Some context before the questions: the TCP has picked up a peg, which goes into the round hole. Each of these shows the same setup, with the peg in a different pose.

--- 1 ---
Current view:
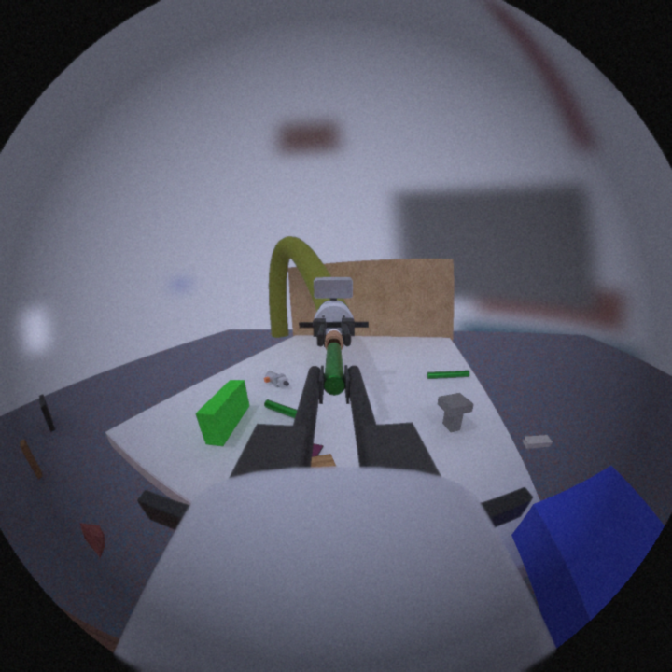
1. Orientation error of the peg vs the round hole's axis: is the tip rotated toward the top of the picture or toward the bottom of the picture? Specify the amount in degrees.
0°
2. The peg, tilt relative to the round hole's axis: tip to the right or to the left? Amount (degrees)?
0°
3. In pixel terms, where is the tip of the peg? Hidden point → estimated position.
[334, 349]

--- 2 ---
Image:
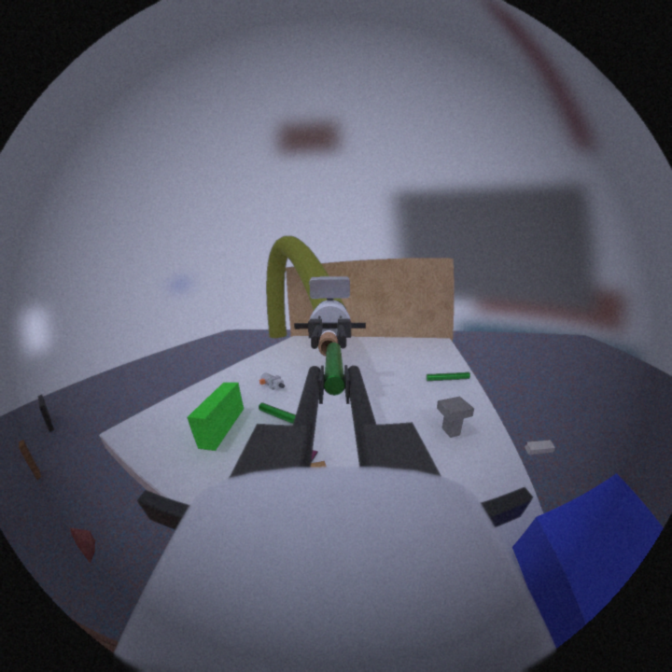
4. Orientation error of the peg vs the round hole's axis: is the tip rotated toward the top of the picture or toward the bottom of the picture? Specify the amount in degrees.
0°
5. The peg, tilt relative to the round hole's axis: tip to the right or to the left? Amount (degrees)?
0°
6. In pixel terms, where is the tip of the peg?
[333, 349]

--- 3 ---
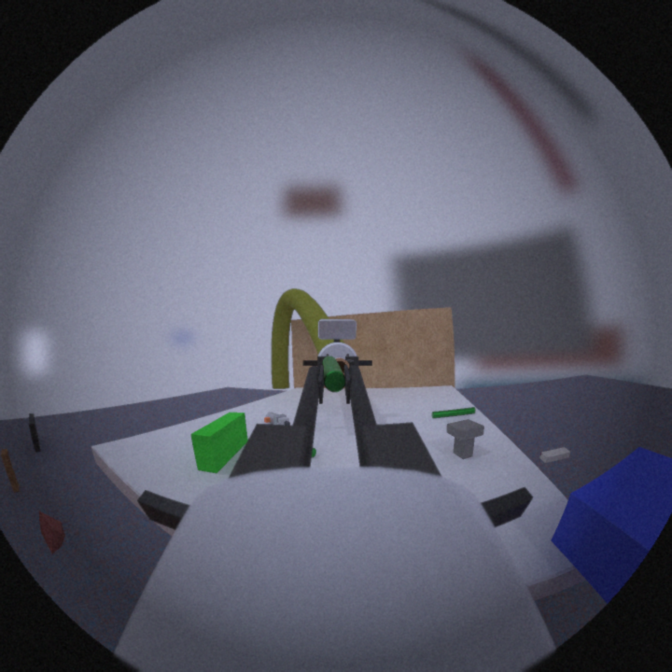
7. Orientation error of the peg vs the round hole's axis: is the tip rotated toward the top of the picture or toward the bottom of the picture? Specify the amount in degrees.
5° up
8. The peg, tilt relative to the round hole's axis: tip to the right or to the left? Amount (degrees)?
3° left
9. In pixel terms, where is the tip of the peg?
[329, 362]

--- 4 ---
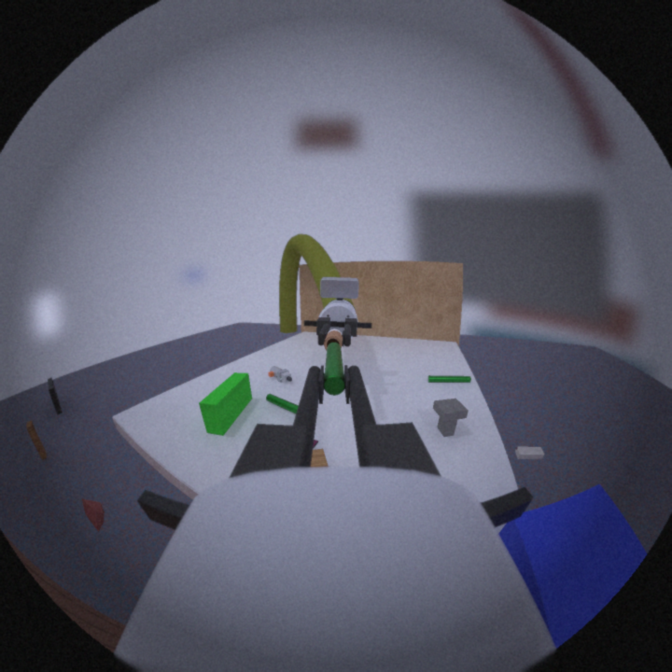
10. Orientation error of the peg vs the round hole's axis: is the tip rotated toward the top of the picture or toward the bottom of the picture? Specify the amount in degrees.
1° down
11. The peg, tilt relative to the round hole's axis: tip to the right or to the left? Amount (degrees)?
3° left
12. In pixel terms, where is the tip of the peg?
[334, 349]

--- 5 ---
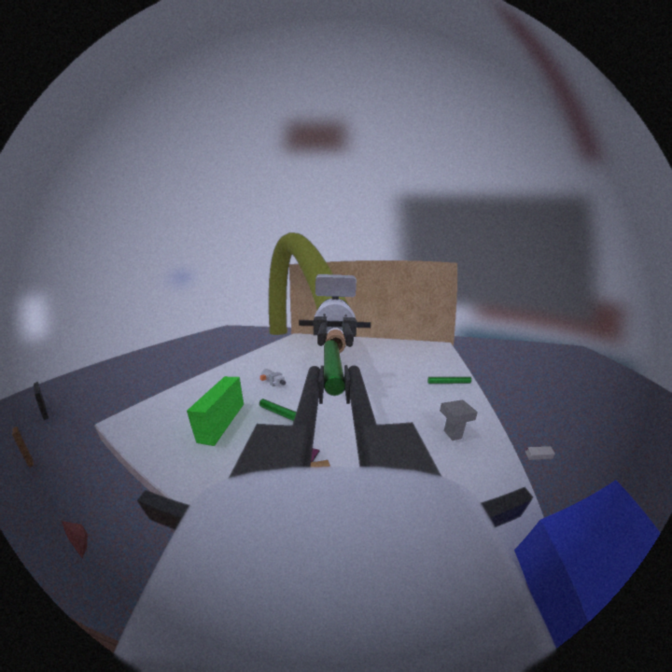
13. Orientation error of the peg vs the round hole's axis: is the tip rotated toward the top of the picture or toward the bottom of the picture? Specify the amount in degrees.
2° up
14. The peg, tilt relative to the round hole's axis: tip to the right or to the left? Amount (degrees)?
2° left
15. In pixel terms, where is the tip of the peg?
[330, 346]

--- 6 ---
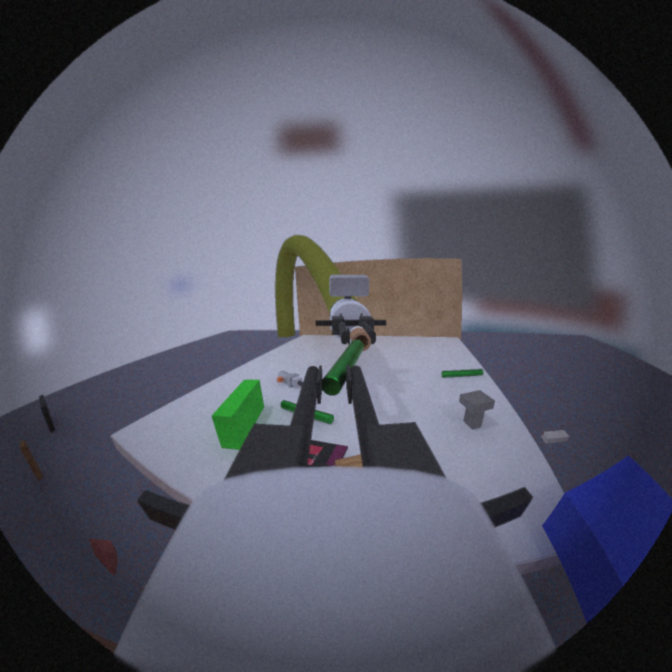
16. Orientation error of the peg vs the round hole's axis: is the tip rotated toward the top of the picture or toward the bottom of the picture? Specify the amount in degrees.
3° up
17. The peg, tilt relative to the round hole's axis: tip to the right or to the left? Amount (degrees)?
16° right
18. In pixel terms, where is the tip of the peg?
[357, 346]

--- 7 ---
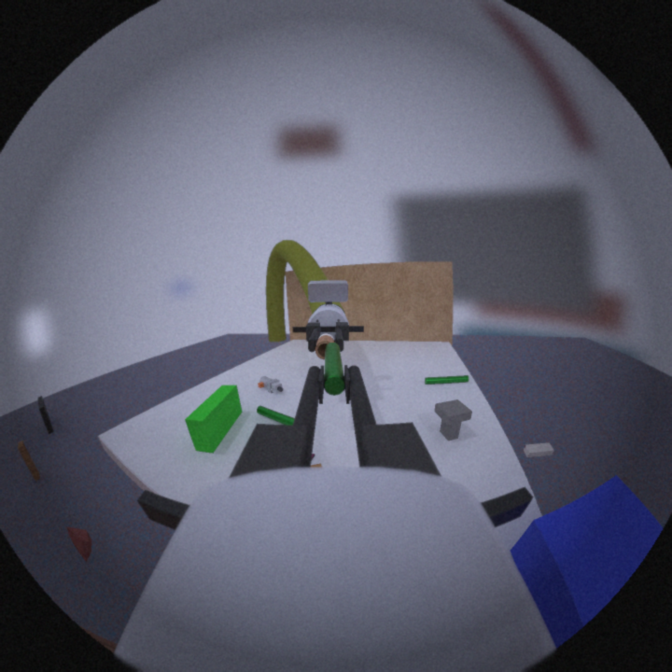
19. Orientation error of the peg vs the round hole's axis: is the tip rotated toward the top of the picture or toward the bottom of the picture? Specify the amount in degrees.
1° up
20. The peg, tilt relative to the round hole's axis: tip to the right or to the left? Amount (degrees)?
1° left
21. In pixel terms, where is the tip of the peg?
[332, 349]

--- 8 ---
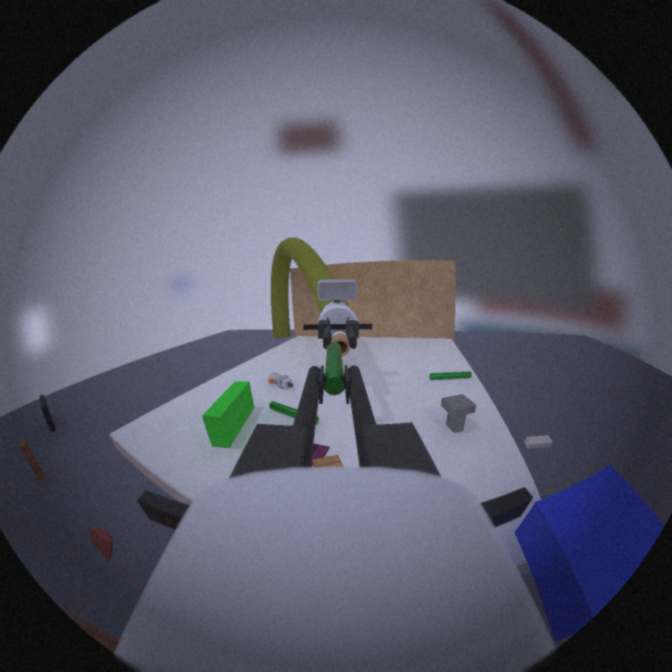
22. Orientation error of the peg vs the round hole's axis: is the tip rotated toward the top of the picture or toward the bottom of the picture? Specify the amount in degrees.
0°
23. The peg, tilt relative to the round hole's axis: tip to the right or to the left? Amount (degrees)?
0°
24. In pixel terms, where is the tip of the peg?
[334, 349]
